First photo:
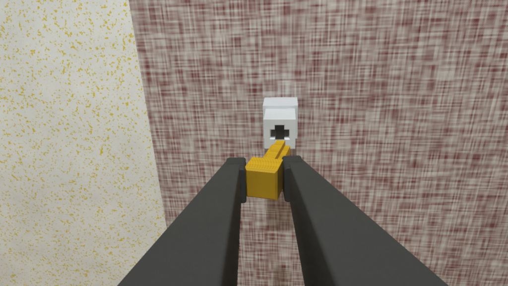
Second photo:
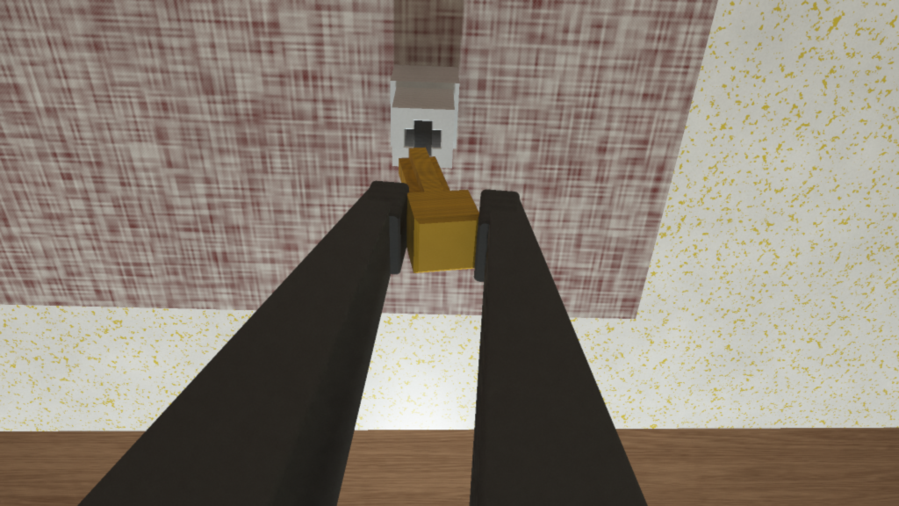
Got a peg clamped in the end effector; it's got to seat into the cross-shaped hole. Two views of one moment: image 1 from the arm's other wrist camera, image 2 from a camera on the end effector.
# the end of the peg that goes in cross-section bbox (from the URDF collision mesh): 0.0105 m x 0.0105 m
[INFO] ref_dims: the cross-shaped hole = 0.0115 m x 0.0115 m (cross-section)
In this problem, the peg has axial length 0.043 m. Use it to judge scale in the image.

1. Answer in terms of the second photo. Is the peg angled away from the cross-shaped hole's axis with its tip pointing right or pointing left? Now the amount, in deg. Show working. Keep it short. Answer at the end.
Tip at [416, 164]
30 mm back along its center line: [436, 217]
If it were straight, that would be at [412, 213]
The difference has a component of 23.8 px right
At about 4.16 px/mm, that's 23.8 / 4.16 = 5.7 mm
Its back end leans asin(5.7 / 30) = 11° that way, so its tip points left
Answer: left, 11°

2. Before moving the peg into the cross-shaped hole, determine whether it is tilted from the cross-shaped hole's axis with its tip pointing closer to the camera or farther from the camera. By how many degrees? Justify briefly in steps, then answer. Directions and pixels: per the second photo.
Tip at [416, 164]
30 mm back along its center line: [436, 217]
If it were straight, that would be at [412, 213]
The difference has a component of 2.5 px farther from the camera
At about 3.67 px/mm, that's 2.5 / 3.67 = 0.7 mm
Its back end leans asin(0.7 / 30) = 1° that way, so its tip points closer to the camera
Answer: closer, 1°

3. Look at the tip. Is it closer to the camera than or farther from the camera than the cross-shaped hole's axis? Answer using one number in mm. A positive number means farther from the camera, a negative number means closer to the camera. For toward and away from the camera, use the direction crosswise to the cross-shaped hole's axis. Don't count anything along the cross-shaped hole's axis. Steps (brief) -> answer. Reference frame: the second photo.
The second photo: tip at [416, 164], cross-shaped hole at [422, 138]
The first photo: tip at [281, 148], cross-shaped hole at [279, 134]
Let g be the gap along the axis, d the offset away from the second photo's camera, and s the offset to the right in the second photo
s ≈ -1.3 mm
In the second photo it looks 7.1 mm out along the axis: 0.36 g + 0.93 d + 0.01 s = 7.1
In the first photo it looks 7.9 mm out along the axis: 0.36 g - 0.93 d + 0.01 s = 7.9
Solving: g = 20.9 mm, d = -0.4 mm
Answer: -0.4

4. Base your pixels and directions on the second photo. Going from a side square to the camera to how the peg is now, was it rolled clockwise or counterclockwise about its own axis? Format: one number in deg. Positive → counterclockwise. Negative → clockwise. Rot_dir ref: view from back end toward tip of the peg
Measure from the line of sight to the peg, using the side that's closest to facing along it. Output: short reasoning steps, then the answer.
Across its tip, its midline runs from [400, 164] to [432, 163]
Square to the camera, that would run from [401, 169] to [432, 158]
So it's rolled about 19° clockwise
Answer: -19

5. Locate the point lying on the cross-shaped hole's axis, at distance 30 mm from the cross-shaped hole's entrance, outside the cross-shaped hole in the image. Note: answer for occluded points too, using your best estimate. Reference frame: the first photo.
[278, 154]

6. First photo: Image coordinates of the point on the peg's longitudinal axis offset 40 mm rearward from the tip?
[262, 181]

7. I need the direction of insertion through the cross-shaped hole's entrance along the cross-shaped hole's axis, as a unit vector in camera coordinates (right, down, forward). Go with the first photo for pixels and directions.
[0.09, -0.39, 0.92]

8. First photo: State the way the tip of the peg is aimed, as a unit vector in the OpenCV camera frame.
[0.28, -0.35, 0.89]

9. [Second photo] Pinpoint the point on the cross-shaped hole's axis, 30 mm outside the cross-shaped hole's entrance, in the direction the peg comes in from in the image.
[420, 178]

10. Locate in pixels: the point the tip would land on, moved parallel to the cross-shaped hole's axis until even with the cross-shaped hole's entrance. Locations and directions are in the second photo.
[418, 137]

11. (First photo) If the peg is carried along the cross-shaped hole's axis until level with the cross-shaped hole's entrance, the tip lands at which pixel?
[281, 134]

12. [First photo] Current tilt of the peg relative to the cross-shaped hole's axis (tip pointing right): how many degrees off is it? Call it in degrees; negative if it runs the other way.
11

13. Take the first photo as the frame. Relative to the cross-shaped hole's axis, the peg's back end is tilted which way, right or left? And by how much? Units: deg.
left, 11°

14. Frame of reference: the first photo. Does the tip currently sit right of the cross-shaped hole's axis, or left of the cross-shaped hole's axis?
right

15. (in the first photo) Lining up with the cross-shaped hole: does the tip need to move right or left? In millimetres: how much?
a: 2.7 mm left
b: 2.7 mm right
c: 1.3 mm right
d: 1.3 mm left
d
